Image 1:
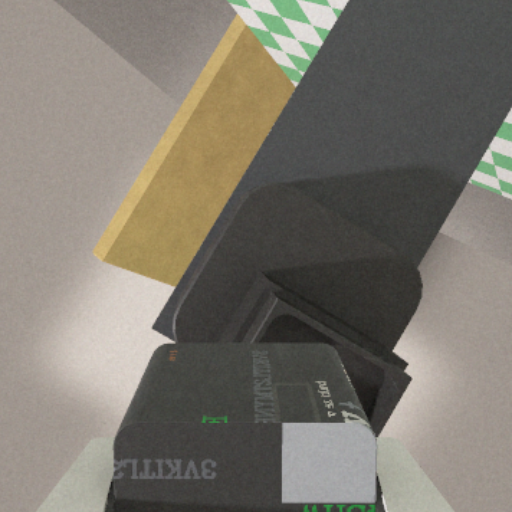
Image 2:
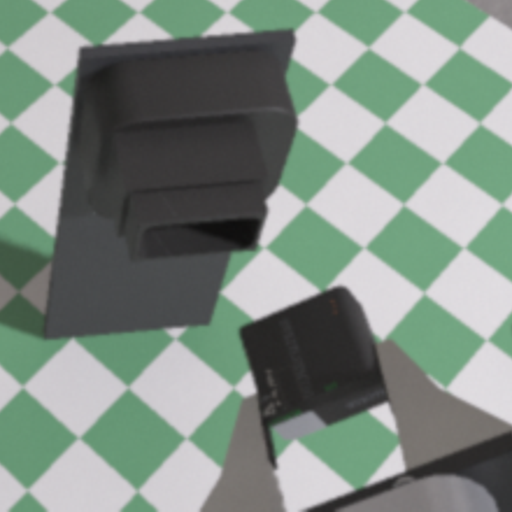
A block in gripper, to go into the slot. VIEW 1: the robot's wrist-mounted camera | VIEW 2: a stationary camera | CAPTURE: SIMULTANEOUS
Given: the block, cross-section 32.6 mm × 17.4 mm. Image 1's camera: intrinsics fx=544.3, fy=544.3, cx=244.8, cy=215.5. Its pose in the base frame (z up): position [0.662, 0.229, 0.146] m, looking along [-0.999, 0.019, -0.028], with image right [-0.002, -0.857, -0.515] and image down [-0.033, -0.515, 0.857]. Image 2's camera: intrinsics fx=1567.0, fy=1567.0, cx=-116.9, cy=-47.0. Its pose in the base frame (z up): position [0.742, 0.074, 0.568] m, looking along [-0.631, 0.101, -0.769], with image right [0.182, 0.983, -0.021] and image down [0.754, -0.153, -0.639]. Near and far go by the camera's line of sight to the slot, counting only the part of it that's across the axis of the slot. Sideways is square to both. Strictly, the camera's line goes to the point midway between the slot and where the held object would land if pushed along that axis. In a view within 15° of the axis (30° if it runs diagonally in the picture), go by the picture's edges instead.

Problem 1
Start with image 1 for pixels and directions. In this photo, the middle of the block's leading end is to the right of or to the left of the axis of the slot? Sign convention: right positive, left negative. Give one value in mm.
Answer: -14.5

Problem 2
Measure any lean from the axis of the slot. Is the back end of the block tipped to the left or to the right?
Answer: left

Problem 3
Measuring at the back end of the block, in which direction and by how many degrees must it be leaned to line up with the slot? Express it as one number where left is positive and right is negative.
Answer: -7°

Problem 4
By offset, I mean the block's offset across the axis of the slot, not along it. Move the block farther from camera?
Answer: Yes

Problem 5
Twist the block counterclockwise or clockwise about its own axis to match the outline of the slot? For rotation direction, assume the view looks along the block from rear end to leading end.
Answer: clockwise

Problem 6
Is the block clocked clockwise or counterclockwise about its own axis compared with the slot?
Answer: counterclockwise

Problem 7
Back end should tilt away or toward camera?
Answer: toward

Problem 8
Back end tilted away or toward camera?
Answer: away
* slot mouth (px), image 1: [321, 380]
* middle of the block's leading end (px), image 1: [245, 390]
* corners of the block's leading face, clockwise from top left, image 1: [150, 342], [339, 342], [337, 437], [152, 437]
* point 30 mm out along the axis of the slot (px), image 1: [358, 434]
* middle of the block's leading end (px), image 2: [300, 319]
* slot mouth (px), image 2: [198, 238]
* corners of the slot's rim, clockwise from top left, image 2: [143, 226], [263, 215], [252, 249], [136, 259]
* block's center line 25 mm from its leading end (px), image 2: [328, 399]
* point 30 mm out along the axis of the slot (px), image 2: [222, 333]
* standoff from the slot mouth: 29.6 mm
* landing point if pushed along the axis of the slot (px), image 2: [273, 225]
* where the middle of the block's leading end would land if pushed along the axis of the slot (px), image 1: [235, 347]
